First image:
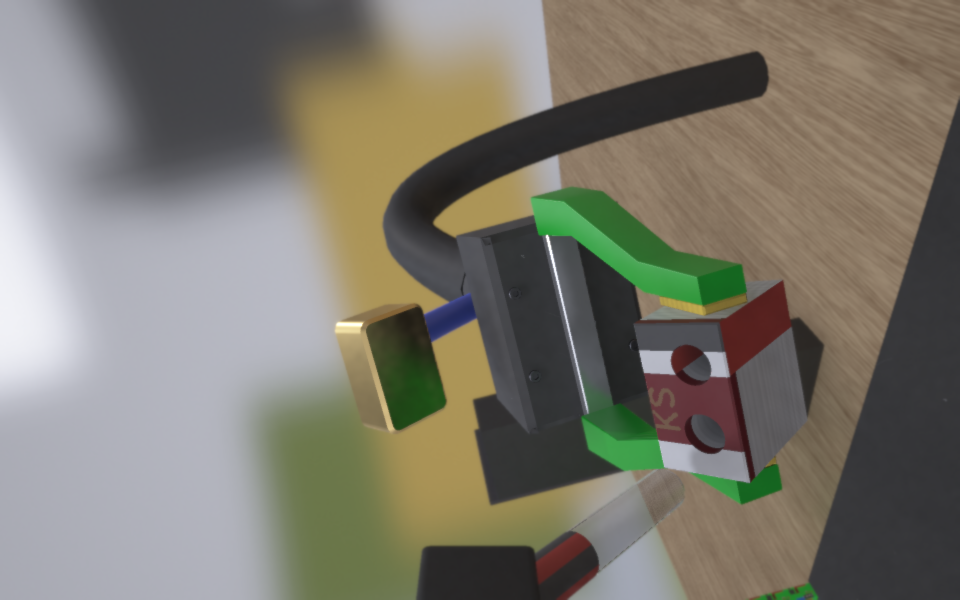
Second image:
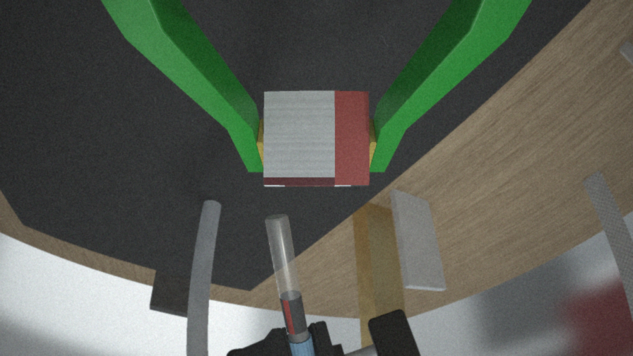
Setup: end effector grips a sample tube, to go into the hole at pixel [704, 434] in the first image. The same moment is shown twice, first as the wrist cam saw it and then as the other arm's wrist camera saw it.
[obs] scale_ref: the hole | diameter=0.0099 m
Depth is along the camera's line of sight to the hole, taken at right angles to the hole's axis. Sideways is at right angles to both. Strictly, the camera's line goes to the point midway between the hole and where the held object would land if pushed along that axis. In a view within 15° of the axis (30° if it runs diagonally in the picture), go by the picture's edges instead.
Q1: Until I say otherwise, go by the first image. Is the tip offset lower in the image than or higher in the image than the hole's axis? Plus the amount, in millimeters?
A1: lower, 3.0 mm
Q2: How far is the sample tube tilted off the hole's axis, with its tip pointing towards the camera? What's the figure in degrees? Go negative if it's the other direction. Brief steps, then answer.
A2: Tip at (667, 487)
30 mm back along its center line: (592, 544)
If it were straight, that would be at (587, 561)
The difference has a component of 13.1 px nearer to the camera
At about 3.12 px/mm, that's 13.1 / 3.12 = 4.2 mm
Its rear end leans asin(4.2 / 30) = 8° that way, so its tip points further from the camera
Answer: -8
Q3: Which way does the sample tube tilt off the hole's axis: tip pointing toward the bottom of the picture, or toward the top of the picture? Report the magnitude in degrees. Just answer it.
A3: down, 3°
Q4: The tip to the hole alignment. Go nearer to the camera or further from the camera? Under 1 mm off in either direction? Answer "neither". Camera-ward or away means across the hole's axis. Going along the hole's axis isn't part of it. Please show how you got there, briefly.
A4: The first image: tip at (667, 487), hole at (704, 434)
The second image: tip at (276, 216), hole at (296, 184)
Let g be the gap along the axis, d the offset away from the first image's camera, and s the offset downward in the first image
s ≈ 3.0 mm
In the first image it looks 14.2 mm out along the axis: 0.64 g + 0.77 d - 0.01 s = 14.2
In the second image it looks 12.6 mm out along the axis: 1.0 g + 0.04 d - 0.04 s = 12.6
Solving: g = 12.4 mm, d = 8.2 mm
Answer: nearer
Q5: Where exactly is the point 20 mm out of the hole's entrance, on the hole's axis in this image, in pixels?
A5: (658, 474)
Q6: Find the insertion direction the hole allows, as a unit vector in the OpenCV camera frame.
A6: [0.71, -0.29, 0.64]
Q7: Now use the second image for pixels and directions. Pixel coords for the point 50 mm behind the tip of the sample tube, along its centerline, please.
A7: (296, 324)
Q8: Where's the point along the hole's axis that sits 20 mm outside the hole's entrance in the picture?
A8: (296, 233)
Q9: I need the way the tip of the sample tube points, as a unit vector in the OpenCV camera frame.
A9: [-0.13, -0.99, -0.11]
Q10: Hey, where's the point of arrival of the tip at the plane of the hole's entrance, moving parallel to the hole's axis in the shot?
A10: (275, 184)
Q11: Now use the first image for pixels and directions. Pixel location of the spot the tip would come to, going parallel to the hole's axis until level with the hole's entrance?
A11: (694, 462)
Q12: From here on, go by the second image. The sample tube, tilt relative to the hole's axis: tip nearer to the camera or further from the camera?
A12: nearer
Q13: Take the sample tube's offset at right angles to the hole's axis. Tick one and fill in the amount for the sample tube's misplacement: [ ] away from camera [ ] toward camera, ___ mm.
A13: Toward camera, 3.3 mm
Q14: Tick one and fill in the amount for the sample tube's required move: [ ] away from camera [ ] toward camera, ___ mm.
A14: Away from camera, 3.3 mm
